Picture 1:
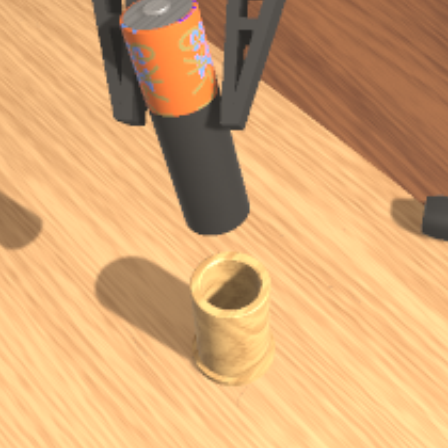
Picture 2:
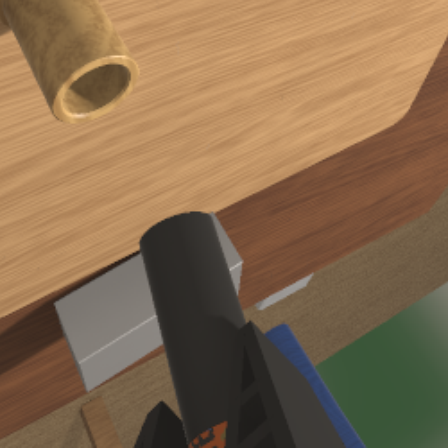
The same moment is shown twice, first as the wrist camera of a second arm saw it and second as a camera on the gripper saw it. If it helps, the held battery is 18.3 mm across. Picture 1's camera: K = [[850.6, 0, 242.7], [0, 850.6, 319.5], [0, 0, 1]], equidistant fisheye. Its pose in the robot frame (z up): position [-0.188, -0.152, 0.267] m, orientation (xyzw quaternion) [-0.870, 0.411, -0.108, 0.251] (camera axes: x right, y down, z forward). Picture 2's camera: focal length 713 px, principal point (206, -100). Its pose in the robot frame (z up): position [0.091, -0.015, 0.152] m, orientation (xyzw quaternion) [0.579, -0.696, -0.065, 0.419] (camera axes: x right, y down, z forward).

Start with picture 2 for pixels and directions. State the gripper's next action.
Swing the held battery's rear end 13° right and 2° to the far side, pivoting on its tip. Move the held battery 5.3 mm to the near side. Then slide it straight in.
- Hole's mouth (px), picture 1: (230, 283)
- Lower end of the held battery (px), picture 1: (217, 213)
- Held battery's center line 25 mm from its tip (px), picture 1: (196, 143)
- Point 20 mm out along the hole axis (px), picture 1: (228, 245)
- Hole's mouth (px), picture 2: (96, 91)
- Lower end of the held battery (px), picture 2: (176, 231)
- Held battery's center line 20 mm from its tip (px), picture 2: (201, 319)
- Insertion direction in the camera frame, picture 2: [-0.51, -0.58, 0.64]
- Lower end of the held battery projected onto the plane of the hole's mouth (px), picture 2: (103, 99)
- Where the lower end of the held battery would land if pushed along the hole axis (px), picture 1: (223, 296)

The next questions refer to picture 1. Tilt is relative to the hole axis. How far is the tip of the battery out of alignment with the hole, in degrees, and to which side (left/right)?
10 degrees, right

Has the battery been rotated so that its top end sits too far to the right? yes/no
no

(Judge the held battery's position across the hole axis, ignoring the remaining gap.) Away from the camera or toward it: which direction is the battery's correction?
Away from the camera.

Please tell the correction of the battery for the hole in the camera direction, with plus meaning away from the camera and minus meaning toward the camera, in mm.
+4.8 mm
